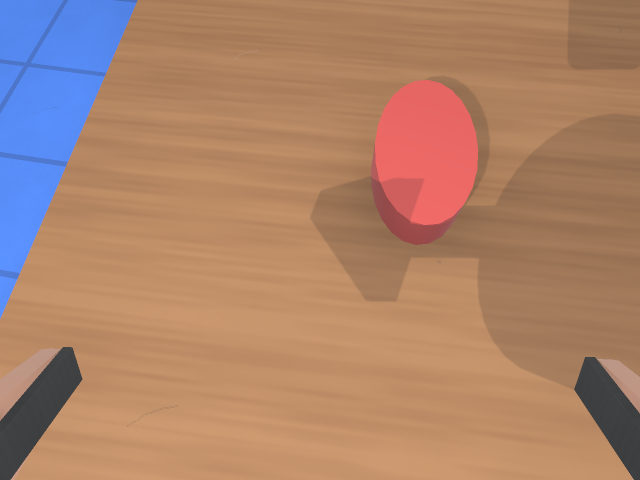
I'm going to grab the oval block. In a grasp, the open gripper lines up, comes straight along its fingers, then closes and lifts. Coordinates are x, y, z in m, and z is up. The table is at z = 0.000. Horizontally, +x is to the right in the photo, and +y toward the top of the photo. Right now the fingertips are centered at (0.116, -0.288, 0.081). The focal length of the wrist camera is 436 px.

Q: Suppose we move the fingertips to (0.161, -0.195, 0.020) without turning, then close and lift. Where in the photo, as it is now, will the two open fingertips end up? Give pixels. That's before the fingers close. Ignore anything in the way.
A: (311, 156) and (556, 158)

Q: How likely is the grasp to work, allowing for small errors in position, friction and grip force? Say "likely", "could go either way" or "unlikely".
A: could go either way
